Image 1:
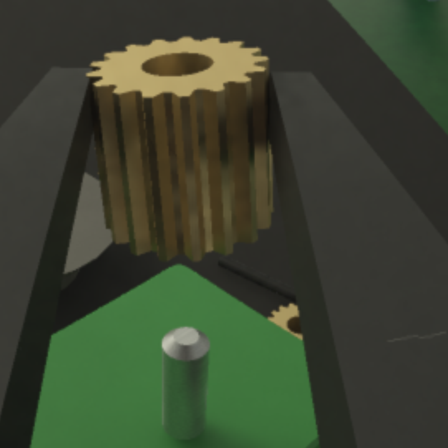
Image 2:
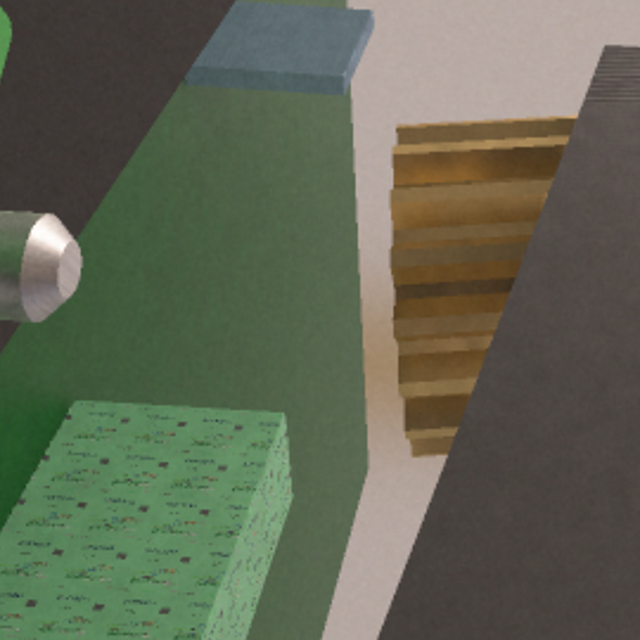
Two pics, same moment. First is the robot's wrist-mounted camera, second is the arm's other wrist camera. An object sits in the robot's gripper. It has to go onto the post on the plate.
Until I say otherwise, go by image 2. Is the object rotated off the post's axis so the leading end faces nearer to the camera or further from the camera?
Nearer

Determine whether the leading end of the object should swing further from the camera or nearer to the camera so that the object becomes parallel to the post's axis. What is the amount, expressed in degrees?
3° further
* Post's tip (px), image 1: (186,335)
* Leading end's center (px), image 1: (189,215)
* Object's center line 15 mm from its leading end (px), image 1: (181,113)
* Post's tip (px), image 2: (69,269)
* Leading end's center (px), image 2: (408,288)
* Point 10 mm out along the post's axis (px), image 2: (218,278)
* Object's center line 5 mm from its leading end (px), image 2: (482,283)
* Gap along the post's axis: 22.9 mm
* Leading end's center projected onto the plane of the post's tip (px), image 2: (72,266)
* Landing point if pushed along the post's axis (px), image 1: (186,334)
